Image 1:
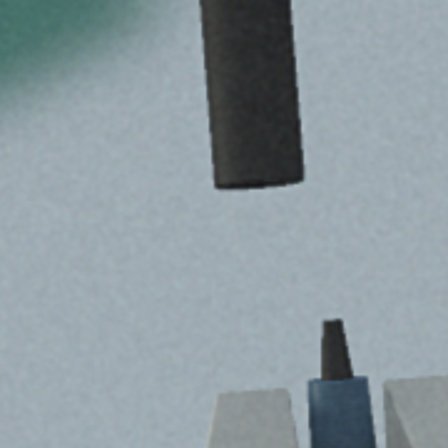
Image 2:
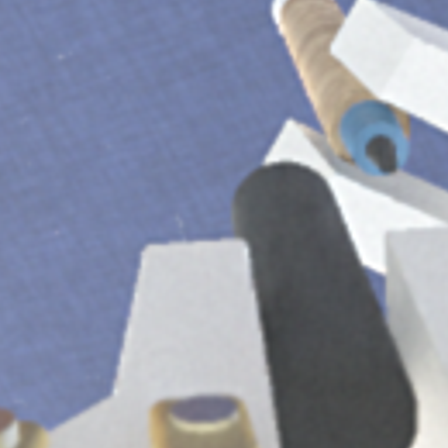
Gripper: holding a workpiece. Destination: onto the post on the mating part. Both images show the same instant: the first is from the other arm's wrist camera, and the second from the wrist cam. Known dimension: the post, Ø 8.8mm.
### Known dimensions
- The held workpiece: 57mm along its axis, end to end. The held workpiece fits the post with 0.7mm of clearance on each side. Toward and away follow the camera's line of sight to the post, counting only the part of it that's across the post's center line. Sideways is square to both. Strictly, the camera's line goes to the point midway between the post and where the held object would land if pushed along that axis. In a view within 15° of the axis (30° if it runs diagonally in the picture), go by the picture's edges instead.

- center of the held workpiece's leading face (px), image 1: (259, 185)
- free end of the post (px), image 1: (332, 319)
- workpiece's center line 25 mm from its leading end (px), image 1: (246, 13)
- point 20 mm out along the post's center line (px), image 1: (319, 166)
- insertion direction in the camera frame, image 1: [0.08, 1.00, -0.02]
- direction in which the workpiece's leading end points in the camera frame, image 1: [0.08, 1.00, -0.02]
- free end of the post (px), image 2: (388, 165)
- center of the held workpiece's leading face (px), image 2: (283, 211)
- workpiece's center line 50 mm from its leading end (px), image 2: (333, 385)
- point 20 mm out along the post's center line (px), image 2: (413, 212)
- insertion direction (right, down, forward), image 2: [0.04, -0.21, 0.98]
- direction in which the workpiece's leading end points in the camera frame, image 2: [0.03, -0.21, 0.98]
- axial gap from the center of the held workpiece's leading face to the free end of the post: 19.5 mm
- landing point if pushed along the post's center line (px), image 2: (271, 165)
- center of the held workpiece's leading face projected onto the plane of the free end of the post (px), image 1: (271, 320)
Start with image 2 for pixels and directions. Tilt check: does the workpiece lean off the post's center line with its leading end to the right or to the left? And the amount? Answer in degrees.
left, 0.3°
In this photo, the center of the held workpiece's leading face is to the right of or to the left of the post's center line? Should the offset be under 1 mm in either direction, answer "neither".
left
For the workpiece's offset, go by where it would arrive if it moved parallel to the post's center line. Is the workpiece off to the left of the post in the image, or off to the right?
It's off to the left.
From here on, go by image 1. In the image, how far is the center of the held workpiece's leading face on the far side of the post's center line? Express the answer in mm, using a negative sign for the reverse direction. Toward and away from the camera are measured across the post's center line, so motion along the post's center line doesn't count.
13.6
